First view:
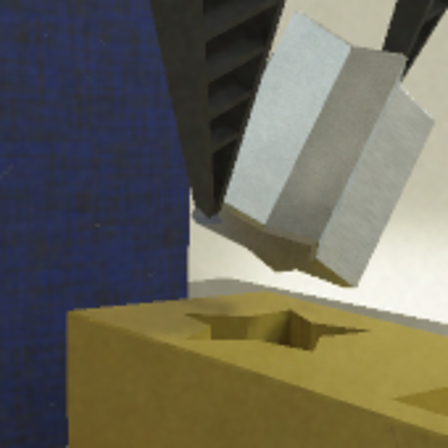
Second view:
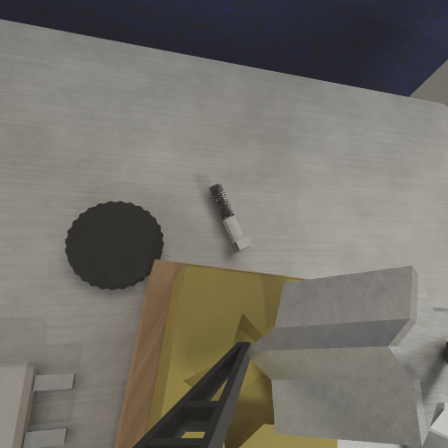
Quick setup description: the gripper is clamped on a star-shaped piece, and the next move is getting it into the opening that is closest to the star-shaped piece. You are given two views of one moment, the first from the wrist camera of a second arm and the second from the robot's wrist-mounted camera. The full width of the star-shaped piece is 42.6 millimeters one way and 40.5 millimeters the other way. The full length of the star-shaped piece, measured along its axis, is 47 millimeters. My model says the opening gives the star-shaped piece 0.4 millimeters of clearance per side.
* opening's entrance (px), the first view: (269, 328)
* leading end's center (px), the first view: (267, 247)
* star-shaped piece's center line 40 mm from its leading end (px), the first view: (342, 94)
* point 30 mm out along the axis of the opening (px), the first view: (274, 189)
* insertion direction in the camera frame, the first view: [-0.06, 0.96, 0.29]
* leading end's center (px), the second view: (291, 354)
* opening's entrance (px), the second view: (256, 382)
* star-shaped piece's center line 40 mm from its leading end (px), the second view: (408, 351)
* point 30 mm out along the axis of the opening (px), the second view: (284, 384)
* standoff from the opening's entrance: 16.3 mm
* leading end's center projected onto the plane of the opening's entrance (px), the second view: (275, 356)
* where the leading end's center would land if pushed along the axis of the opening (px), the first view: (264, 318)
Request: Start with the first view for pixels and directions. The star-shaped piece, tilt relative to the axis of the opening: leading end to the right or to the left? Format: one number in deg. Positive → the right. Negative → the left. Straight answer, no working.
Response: -23
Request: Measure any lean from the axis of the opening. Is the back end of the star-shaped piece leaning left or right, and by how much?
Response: Right, 23°
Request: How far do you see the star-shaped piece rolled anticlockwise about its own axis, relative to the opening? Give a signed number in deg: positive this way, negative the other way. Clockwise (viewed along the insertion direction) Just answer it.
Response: 2
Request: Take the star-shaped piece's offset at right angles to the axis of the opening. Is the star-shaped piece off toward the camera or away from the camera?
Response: away from the camera
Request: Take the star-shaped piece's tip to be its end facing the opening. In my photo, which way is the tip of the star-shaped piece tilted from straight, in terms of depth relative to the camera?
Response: Toward the camera
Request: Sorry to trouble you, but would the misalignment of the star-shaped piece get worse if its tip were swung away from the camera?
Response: No
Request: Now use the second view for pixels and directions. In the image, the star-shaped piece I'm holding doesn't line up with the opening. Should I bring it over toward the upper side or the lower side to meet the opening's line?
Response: lower
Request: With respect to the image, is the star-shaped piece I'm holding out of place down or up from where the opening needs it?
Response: up
